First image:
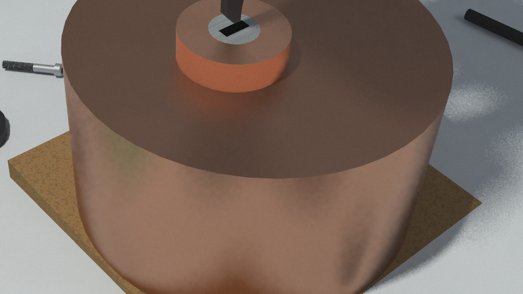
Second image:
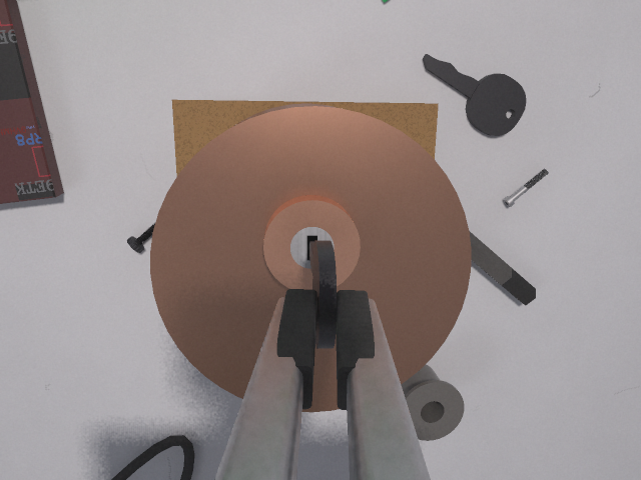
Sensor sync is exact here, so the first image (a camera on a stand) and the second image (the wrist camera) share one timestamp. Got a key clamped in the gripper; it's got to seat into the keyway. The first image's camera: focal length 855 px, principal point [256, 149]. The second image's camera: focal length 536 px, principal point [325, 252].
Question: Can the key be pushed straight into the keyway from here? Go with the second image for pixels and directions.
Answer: Yes. It's lined up and straight, so guide it straight in.
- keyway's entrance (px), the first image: [234, 28]
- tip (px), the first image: [234, 19]
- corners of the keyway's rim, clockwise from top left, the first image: [218, 30], [241, 20], [249, 26], [226, 37]
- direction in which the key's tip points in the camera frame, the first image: [-0.06, 0.72, 0.69]
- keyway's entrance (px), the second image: [312, 248]
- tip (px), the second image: [313, 250]
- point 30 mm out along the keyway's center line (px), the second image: [318, 281]
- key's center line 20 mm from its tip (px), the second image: [318, 271]
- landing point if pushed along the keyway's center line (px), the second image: [313, 247]
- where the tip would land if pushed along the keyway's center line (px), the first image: [233, 28]
